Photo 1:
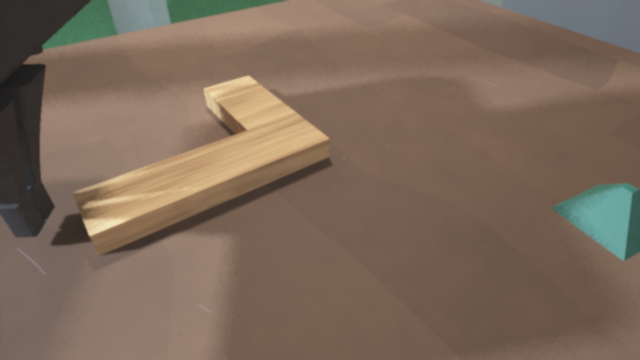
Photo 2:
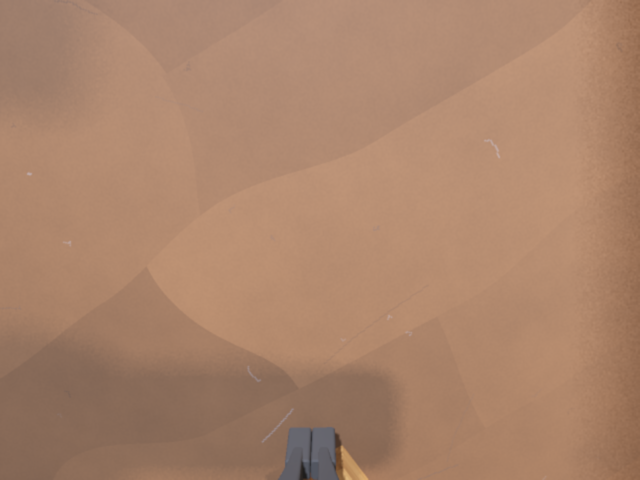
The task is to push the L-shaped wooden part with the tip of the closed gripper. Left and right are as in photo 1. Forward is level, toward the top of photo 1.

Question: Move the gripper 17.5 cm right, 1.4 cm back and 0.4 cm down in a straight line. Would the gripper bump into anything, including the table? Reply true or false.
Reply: true
